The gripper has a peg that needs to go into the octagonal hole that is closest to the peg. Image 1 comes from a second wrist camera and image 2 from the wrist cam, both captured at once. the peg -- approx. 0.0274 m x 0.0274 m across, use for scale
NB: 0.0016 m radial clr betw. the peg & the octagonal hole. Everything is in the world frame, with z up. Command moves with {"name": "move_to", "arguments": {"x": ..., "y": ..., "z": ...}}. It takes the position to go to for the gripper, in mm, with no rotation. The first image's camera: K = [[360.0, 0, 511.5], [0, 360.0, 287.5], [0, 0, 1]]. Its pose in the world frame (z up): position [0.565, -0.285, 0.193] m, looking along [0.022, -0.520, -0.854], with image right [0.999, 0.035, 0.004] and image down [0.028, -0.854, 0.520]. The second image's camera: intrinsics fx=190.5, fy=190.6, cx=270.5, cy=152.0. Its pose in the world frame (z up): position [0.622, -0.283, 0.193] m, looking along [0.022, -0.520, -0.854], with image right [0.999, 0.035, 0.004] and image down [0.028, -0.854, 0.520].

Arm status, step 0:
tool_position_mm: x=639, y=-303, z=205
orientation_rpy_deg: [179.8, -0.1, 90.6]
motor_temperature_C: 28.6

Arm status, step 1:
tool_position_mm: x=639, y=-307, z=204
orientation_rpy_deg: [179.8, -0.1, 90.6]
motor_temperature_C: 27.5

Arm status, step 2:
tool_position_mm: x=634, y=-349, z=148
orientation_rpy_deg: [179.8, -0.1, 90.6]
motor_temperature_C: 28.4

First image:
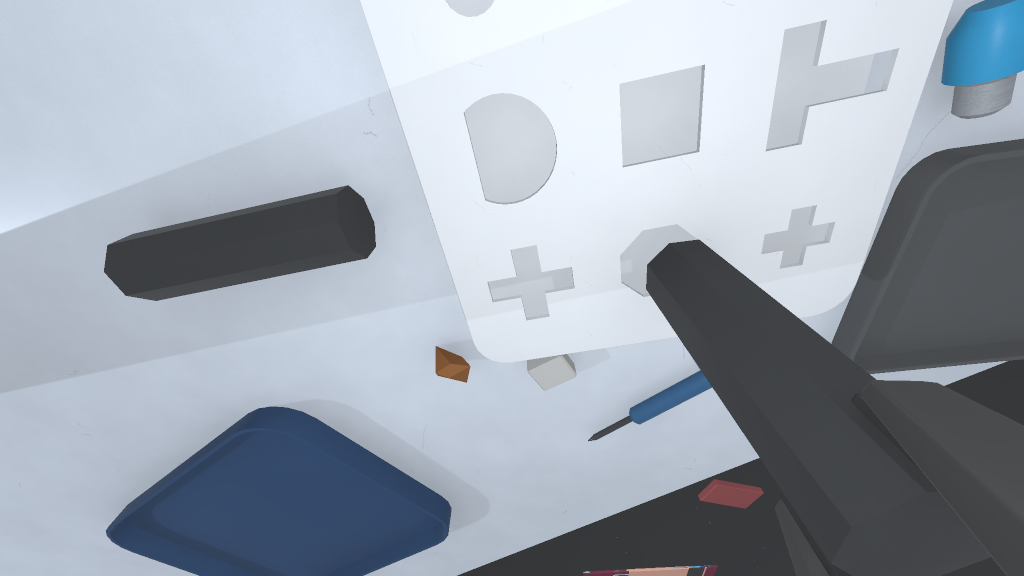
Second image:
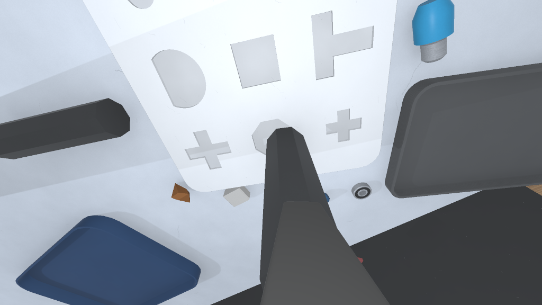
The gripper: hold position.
{"name": "move_to", "arguments": {"x": 634, "y": -349, "z": 148}}
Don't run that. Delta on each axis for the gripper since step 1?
x=-5, y=-42, z=-56
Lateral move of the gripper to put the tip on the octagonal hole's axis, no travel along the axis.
{"name": "move_to", "arguments": {"x": 625, "y": -345, "z": 148}}
